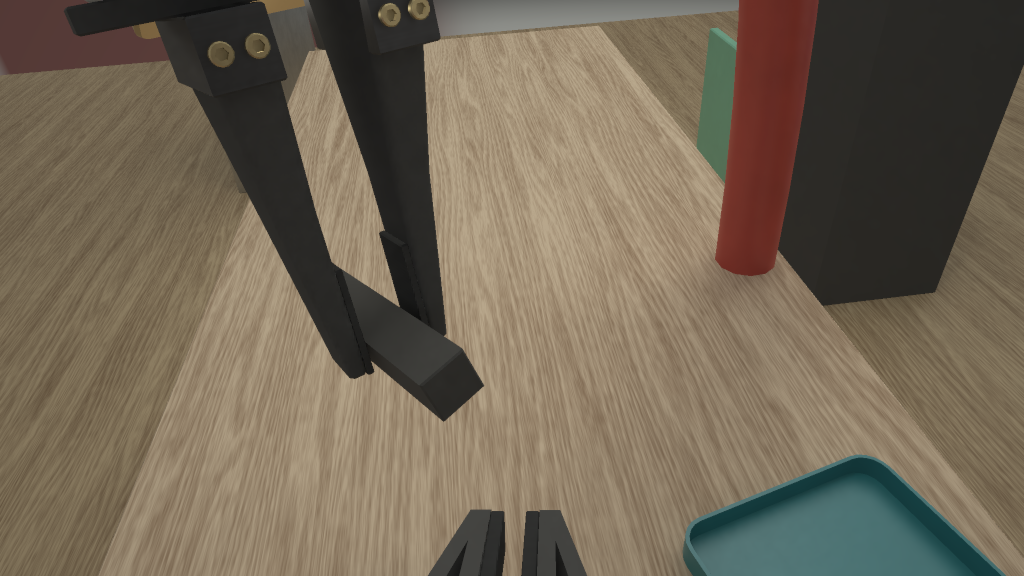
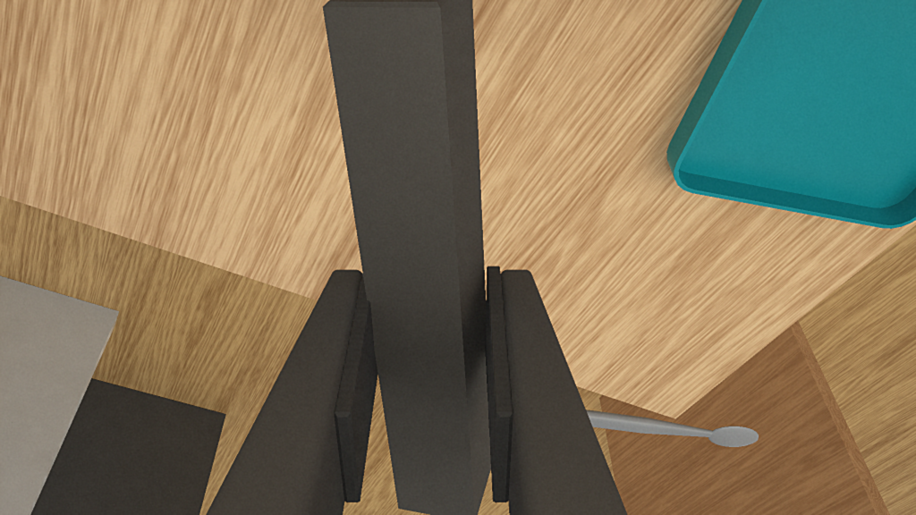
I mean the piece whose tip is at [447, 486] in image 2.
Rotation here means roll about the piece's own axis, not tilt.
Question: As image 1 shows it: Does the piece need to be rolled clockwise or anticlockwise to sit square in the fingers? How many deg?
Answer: Clockwise, 15.1°
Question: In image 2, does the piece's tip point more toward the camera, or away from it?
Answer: Away
